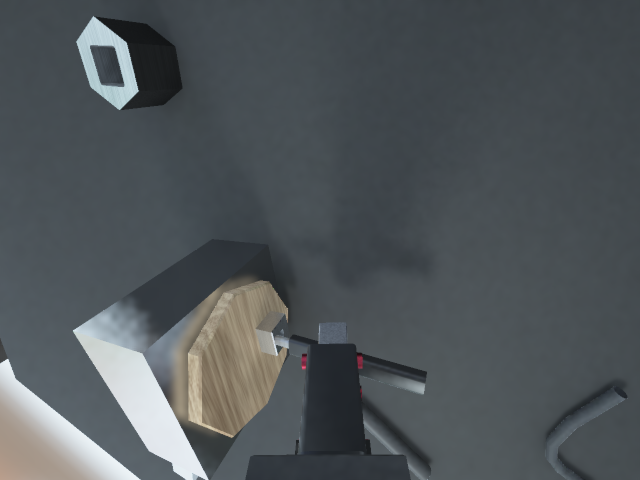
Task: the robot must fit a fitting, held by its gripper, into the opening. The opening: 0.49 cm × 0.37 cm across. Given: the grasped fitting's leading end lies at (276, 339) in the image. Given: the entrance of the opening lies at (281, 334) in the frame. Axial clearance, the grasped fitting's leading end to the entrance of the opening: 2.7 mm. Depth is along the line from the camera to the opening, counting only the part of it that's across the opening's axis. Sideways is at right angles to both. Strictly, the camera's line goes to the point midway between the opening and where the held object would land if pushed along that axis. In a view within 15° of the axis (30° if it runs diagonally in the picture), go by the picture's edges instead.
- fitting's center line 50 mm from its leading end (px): (391, 373)
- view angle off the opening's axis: 62°
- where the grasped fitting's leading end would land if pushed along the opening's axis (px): (271, 338)
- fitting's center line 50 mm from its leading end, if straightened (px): (391, 367)
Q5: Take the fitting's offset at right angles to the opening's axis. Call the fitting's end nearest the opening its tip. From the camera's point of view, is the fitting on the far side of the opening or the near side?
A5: The near side
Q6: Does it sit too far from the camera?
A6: No.
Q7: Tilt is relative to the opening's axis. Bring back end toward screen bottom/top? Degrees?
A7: Toward screen top, 3°
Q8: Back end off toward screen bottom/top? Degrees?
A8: Toward screen bottom, 3°
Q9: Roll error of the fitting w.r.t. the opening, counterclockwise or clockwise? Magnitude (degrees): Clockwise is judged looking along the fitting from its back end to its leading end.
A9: Unclear from this view: somewhere between 40° clockwise and 3° counterclockwise. I'd look again from closer, or from another side.
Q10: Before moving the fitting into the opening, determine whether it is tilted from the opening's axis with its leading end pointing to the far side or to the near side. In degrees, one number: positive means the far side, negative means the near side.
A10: -3
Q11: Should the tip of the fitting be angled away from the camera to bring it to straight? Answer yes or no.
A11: yes
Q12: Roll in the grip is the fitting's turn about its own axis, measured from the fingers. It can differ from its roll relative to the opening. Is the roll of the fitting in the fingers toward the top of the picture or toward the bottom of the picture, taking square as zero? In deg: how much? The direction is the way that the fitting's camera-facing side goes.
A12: Hard to tell from this view: probably between 28° up and 16° down. A closer look or another angle would help.
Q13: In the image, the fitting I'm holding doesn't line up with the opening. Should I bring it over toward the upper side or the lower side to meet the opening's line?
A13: upper
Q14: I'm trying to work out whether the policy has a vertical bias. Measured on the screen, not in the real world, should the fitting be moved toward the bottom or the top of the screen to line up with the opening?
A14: Top
